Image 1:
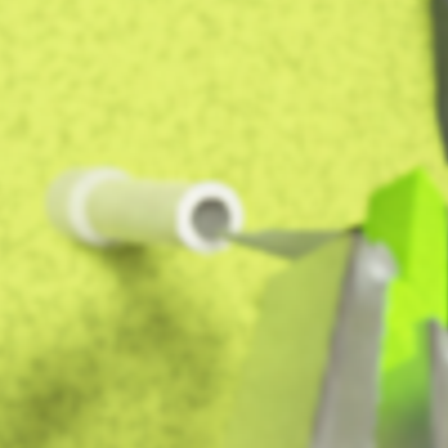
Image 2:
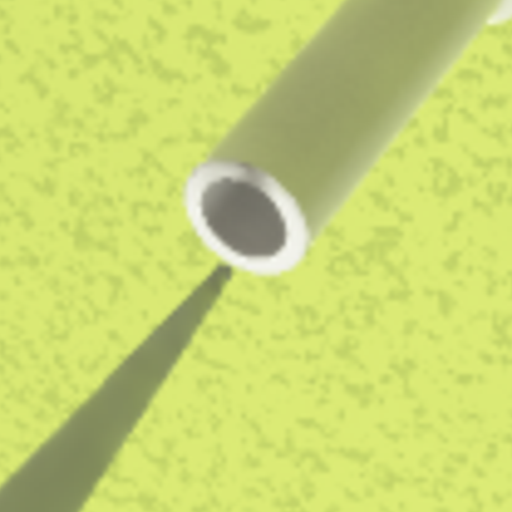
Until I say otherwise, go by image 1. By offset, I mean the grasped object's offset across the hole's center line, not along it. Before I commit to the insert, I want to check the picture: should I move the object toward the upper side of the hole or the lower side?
Move it toward the upper side in the picture.
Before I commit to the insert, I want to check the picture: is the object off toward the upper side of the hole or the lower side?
It's off toward the lower side in the picture.
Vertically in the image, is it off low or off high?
Low
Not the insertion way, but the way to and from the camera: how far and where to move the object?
2.5 mm farther from the camera
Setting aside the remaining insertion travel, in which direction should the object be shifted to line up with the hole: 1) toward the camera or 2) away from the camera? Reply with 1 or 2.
2
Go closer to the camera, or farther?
Farther.
